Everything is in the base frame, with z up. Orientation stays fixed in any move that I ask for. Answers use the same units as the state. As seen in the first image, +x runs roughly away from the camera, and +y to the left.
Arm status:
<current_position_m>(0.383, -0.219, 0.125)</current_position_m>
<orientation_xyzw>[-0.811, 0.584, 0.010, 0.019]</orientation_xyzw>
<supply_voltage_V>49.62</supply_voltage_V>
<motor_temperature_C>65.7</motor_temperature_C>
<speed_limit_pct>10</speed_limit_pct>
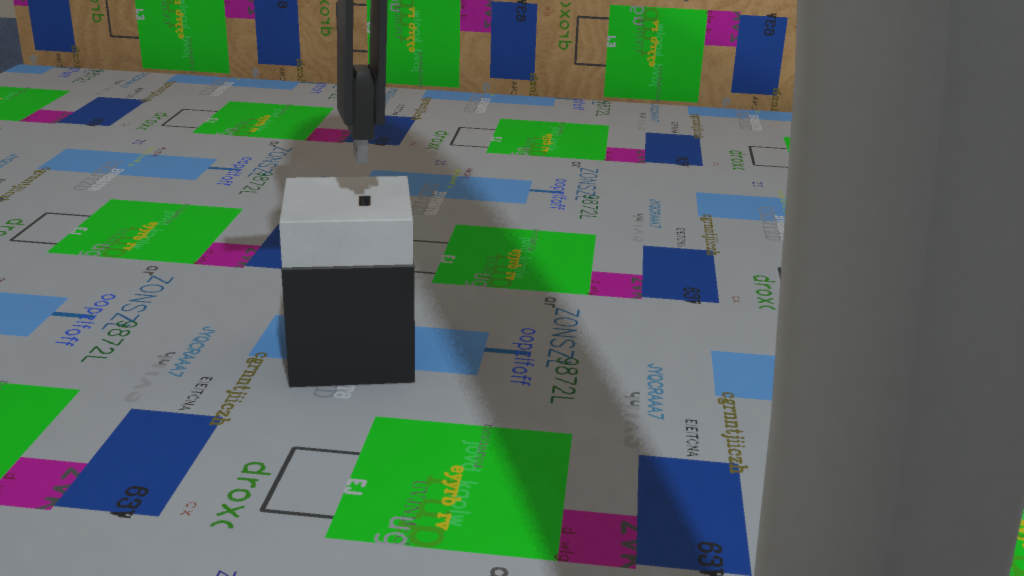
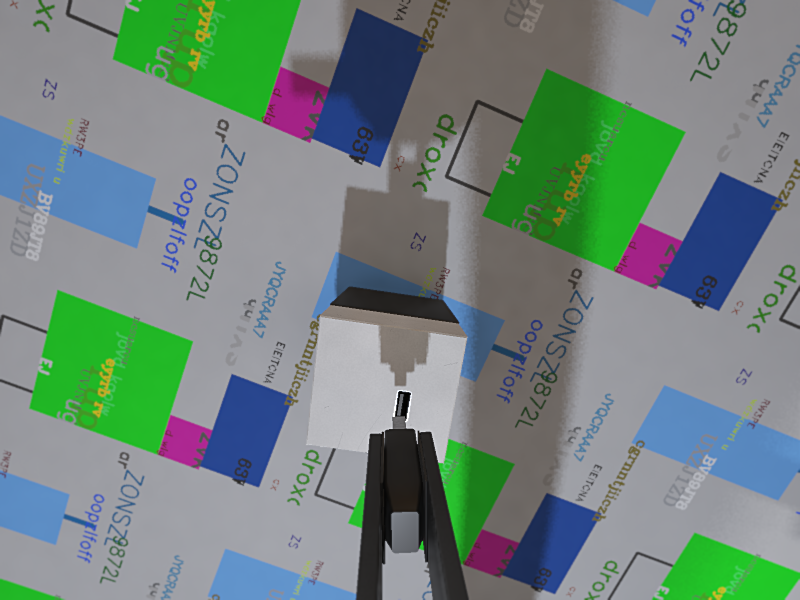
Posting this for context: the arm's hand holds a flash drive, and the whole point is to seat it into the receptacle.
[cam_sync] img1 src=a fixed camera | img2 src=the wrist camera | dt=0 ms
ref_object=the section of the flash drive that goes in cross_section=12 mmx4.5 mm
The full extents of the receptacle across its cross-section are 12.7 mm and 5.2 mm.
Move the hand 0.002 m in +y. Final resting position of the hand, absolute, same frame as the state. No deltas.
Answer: (0.383, -0.217, 0.125)
